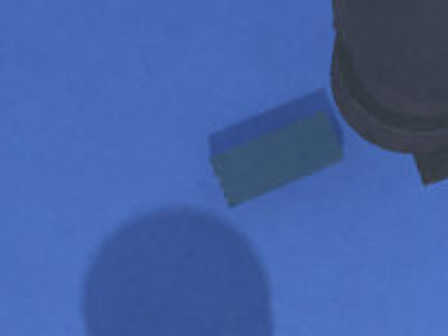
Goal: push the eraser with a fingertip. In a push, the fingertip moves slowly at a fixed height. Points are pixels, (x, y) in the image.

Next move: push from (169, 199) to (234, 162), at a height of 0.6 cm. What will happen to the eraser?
It slides, and turns clockwise by about 5° (seen from above).
